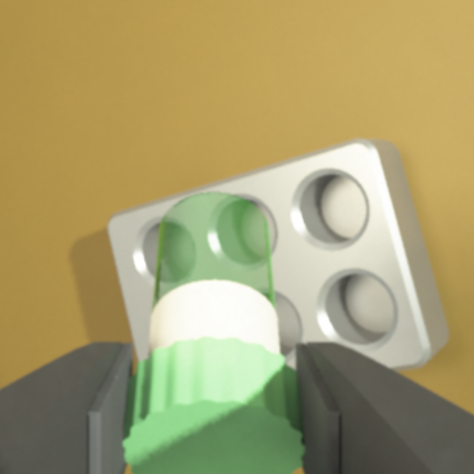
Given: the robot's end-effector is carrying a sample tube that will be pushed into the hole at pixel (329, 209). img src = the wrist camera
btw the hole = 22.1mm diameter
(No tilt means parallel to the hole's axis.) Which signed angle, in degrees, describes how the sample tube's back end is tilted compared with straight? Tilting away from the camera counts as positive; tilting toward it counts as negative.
-20°
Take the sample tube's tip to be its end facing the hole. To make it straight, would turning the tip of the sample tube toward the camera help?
Yes
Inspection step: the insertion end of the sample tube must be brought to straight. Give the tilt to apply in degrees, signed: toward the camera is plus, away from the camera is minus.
20°
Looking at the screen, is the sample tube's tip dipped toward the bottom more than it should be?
No
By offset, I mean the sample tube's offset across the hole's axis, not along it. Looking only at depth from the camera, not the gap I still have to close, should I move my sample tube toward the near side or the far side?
Toward the far side.
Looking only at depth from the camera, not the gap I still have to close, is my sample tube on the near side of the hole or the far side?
It's on the near side.
